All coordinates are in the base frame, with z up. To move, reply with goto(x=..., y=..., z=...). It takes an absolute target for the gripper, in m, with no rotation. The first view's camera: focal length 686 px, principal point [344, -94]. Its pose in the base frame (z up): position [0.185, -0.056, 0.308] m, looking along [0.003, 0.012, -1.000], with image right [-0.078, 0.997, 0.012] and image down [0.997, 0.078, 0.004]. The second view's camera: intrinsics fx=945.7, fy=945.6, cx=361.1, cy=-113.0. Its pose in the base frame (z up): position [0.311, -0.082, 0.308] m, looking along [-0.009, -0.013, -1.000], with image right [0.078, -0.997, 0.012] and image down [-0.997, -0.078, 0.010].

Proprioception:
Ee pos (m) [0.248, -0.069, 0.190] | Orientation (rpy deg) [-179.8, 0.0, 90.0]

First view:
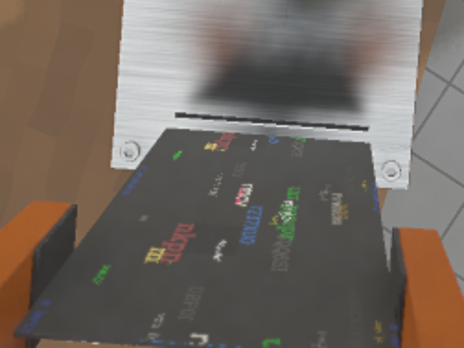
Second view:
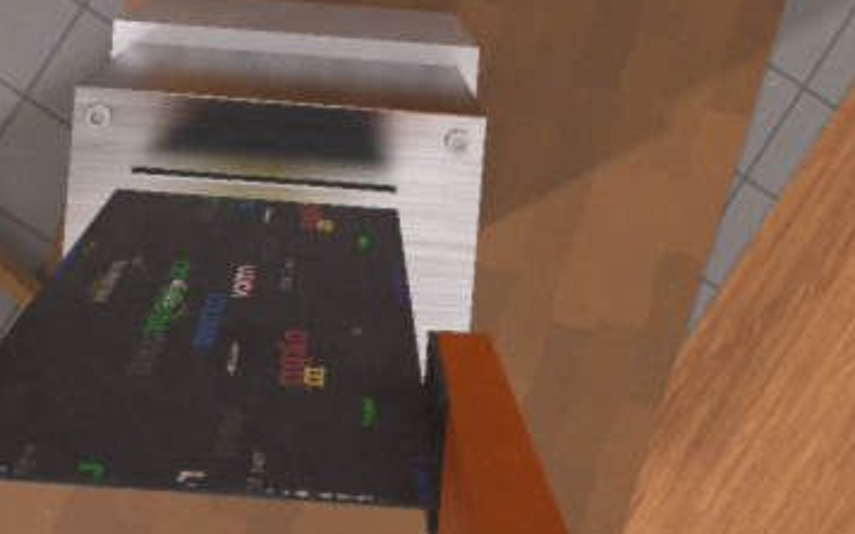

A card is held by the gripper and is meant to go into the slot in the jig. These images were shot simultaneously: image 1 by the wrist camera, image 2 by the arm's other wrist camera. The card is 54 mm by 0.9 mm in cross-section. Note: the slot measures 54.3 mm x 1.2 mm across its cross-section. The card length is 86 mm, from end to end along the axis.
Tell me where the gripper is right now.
[0.248, -0.069, 0.190]
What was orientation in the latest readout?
[-179.8, 0.0, 90.0]
